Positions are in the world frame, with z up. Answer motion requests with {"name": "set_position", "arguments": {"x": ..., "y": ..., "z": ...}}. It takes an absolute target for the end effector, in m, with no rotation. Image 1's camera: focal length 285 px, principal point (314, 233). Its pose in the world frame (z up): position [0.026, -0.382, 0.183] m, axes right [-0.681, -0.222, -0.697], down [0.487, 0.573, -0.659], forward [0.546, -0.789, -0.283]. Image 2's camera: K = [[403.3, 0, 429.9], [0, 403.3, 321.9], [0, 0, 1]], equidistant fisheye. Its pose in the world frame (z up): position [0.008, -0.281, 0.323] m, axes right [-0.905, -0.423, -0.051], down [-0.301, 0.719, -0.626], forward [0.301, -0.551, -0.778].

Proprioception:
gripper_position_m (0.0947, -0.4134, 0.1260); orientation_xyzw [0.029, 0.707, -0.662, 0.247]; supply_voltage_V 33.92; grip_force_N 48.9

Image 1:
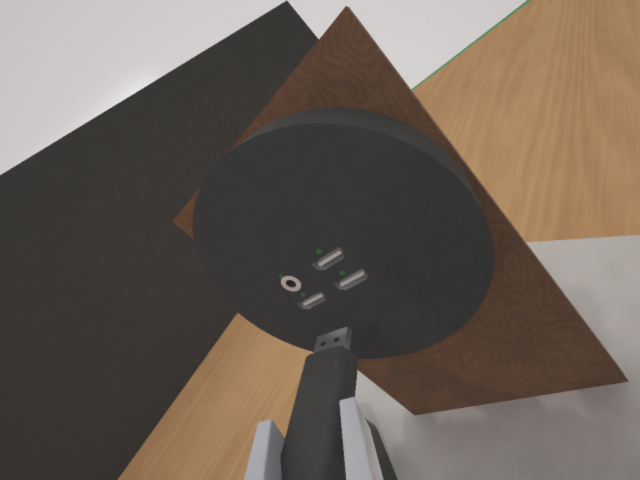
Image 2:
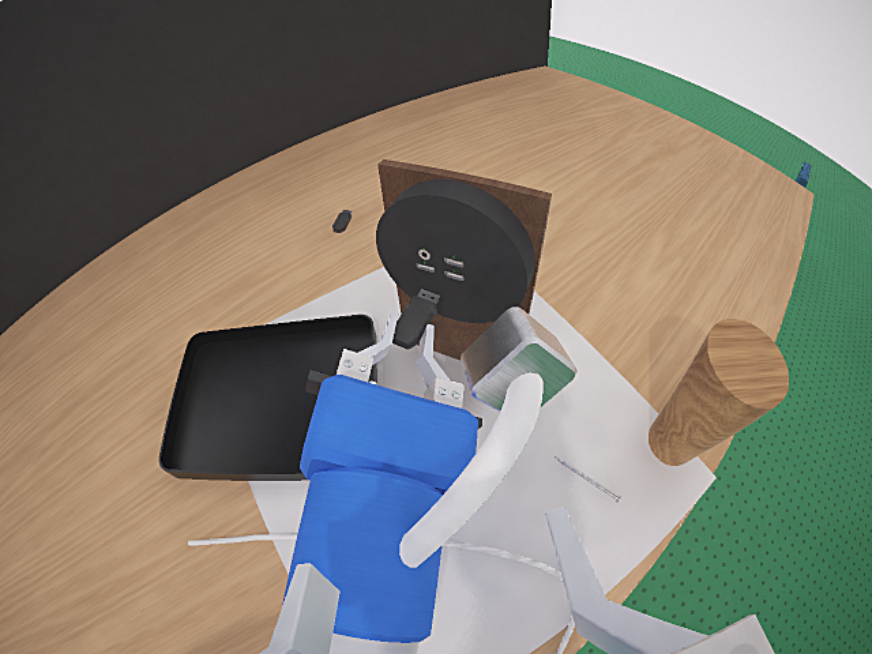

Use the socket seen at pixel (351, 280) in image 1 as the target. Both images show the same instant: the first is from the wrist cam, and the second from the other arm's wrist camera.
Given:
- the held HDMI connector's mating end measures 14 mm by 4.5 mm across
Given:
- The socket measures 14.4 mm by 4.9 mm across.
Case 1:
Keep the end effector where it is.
{"name": "set_position", "arguments": {"x": 0.0947, "y": -0.4134, "z": 0.1260}}

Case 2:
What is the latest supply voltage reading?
33.92 V
